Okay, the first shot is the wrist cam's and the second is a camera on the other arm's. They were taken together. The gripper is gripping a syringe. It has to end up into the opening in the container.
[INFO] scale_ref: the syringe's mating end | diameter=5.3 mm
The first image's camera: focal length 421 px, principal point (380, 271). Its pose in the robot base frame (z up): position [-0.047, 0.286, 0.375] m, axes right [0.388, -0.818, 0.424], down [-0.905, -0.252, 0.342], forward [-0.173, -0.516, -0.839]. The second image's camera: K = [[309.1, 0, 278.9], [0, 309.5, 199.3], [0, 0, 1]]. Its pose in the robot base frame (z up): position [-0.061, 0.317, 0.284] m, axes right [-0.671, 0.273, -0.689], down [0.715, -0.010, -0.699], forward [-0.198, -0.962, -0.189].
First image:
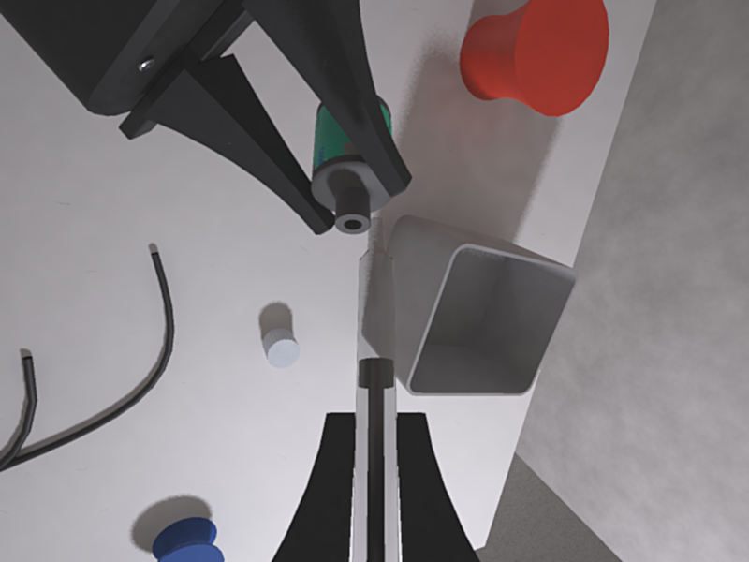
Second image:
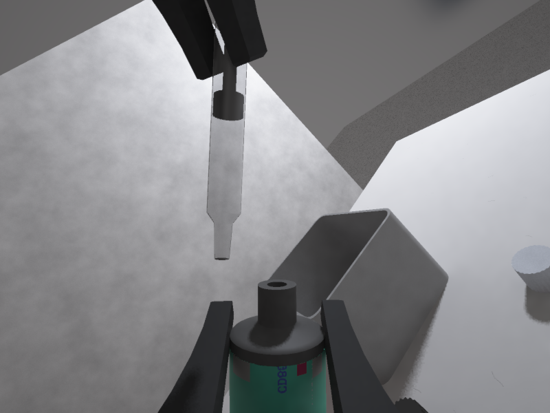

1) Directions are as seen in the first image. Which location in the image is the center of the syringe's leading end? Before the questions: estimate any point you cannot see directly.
(376, 221)

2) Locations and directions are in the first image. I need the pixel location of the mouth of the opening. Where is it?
(352, 224)

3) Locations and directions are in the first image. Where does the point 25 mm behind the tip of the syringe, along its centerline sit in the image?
(376, 301)

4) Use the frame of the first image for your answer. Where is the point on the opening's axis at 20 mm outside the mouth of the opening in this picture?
(352, 278)

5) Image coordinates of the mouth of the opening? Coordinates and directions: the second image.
(277, 284)

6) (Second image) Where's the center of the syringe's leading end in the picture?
(221, 258)

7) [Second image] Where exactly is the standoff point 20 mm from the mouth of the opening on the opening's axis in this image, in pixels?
(276, 218)

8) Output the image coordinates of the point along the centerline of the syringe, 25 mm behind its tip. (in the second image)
(225, 171)

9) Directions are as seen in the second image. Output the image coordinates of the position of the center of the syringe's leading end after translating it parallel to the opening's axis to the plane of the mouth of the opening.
(222, 291)

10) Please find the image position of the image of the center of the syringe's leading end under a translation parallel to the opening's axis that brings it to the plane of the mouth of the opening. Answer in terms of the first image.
(376, 196)

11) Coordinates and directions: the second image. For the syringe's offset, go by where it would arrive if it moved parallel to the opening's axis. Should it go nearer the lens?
No

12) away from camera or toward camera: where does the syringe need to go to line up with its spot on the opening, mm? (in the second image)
away from camera, 5.2 mm

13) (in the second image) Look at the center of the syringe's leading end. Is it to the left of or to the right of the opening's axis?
left

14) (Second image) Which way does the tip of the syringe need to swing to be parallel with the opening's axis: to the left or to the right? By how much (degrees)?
3° right

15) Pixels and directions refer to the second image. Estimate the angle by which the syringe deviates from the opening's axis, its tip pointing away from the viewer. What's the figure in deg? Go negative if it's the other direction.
-1

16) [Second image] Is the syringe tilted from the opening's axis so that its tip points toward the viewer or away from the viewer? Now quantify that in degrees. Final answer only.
1° toward
